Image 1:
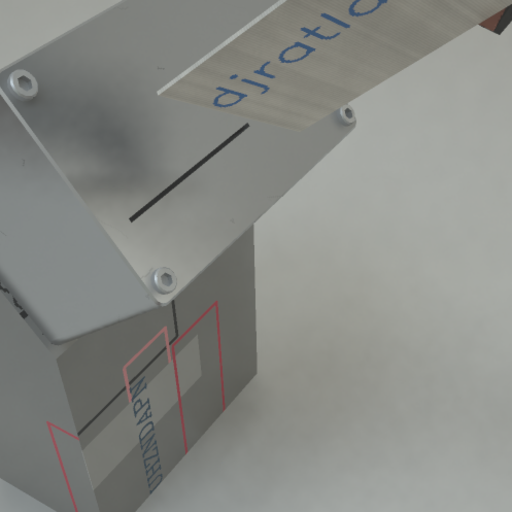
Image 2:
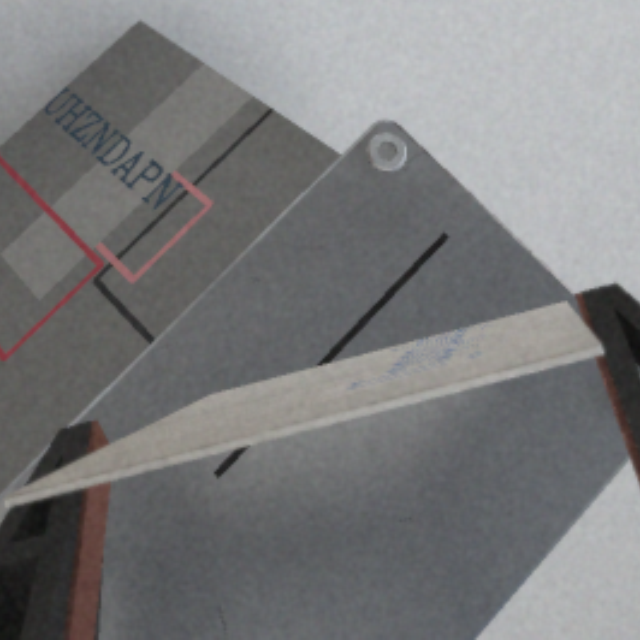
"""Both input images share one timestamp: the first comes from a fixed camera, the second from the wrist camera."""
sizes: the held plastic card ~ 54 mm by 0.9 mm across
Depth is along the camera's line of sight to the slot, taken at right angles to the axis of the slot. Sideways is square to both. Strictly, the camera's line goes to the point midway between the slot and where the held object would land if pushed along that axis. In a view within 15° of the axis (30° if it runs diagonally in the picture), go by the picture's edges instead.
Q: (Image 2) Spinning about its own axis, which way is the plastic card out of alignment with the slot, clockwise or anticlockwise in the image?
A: It's out clockwise.

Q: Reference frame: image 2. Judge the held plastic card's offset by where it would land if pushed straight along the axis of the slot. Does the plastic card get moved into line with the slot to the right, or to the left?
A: left

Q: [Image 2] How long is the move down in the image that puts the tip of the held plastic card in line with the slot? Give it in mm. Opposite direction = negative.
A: -2.7

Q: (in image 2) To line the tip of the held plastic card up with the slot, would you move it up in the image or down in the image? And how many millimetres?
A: up, 2.7 mm

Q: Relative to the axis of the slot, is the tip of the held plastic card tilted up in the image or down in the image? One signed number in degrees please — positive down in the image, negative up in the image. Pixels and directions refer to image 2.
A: -10

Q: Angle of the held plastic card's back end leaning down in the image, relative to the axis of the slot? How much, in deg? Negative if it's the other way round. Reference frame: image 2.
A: +10

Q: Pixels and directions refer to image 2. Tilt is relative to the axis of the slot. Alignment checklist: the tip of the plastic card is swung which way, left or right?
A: right

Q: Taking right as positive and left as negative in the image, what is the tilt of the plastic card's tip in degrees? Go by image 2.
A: 10°

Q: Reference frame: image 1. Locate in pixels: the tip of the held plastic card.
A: [235, 114]

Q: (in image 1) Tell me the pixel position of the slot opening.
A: [193, 169]

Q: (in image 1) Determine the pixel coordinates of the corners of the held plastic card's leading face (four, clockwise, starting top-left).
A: [160, 93], [295, 128], [296, 131], [162, 97]

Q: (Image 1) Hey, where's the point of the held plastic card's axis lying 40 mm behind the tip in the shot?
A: [374, 22]

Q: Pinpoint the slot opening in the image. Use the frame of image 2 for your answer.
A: [334, 351]

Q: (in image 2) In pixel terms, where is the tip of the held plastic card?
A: [386, 351]

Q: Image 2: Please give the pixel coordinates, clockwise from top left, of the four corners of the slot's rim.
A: [439, 236], [445, 241], [223, 473], [217, 467]

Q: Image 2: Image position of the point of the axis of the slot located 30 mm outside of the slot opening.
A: [342, 329]

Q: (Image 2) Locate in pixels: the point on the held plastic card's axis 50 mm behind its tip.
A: [344, 386]

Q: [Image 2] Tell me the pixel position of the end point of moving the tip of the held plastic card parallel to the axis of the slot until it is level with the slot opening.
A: [374, 368]

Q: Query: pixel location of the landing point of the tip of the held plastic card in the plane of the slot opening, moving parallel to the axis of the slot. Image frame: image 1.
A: [173, 153]
